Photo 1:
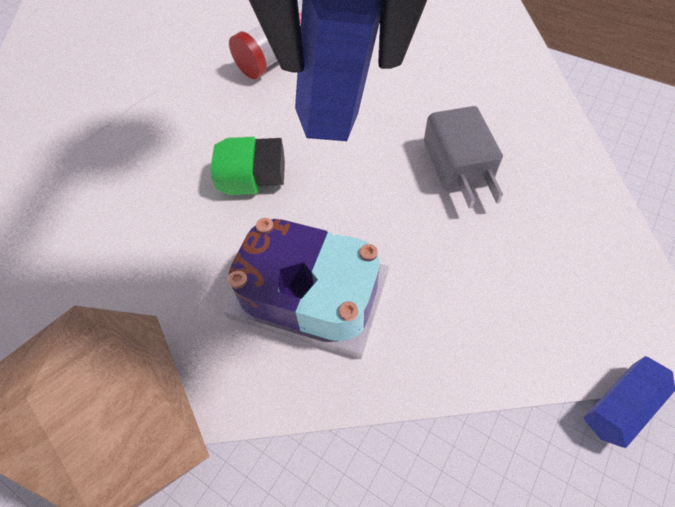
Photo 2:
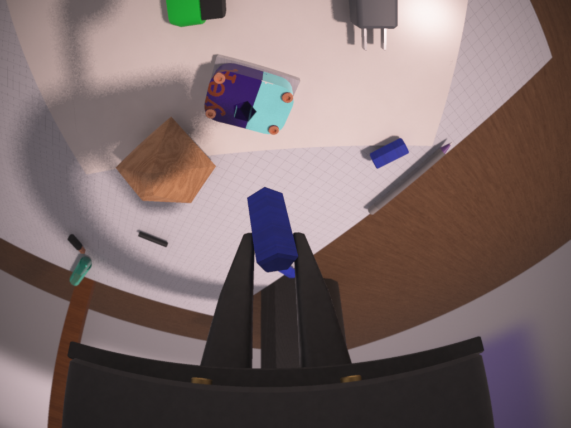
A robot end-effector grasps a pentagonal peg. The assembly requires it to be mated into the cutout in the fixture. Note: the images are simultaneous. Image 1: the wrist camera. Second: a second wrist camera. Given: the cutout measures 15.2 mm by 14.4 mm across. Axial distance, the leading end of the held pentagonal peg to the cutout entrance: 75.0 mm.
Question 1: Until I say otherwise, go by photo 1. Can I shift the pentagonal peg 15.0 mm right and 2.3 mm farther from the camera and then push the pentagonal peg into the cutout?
No. That move goes the wrong way. Tilt the pentagonal peg's tail end 8.7 degrees left and 5.8 degrees farther from the camera, pivoting on its leading end. Roll it 19.0 degrees clockwise, as seen from its tail end. Move the pentagonal peg 15.0 mm left and 2.3 mm farther from the camera. Then slide it straight in.
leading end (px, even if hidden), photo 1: [326, 121]
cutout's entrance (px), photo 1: [296, 279]
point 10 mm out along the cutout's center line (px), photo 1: [293, 266]
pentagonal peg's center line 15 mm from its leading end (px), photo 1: [334, 69]
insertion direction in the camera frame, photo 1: [0.03, 0.53, 0.84]
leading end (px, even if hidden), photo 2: [264, 197]
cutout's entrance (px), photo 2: [244, 111]
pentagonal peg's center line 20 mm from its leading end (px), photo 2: [272, 238]
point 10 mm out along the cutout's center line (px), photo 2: [242, 119]
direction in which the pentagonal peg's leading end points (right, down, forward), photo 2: [-0.19, -0.80, 0.56]
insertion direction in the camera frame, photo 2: [-0.03, -0.77, 0.64]
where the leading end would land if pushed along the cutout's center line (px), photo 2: [267, 111]
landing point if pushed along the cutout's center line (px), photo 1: [337, 279]
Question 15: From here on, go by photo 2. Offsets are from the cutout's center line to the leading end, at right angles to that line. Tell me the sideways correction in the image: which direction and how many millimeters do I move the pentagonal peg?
Left, 15.0 mm
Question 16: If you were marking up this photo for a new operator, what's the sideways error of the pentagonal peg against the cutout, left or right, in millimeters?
Right, 15.0 mm
